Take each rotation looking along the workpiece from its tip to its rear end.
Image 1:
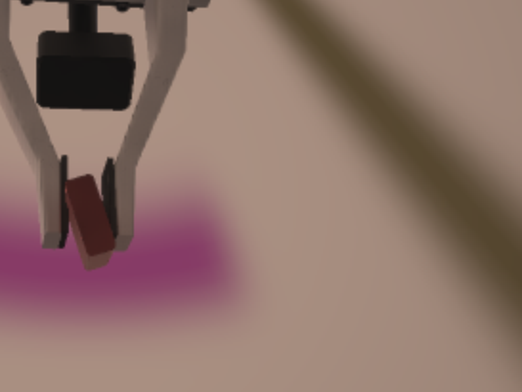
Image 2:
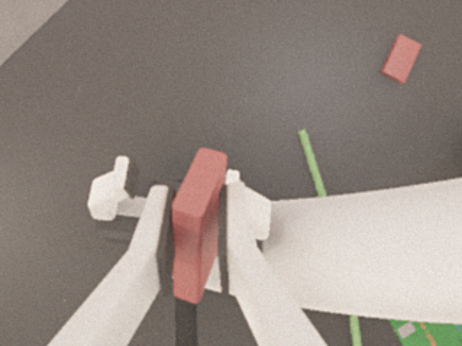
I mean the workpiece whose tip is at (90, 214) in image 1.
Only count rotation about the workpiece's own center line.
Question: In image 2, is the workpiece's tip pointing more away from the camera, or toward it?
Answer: Away
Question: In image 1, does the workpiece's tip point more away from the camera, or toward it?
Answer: Toward
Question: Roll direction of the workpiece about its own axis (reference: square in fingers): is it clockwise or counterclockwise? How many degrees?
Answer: Counterclockwise, 18°
